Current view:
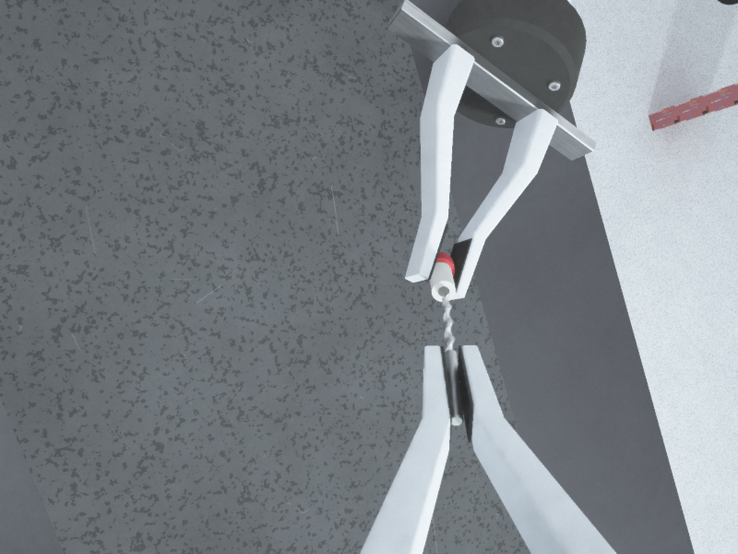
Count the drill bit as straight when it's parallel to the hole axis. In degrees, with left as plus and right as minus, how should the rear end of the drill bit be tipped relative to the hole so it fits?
-3°
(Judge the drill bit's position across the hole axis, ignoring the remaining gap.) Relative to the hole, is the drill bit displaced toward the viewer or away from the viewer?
Away from the viewer
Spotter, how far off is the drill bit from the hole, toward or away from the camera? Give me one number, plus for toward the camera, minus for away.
-1.1 mm
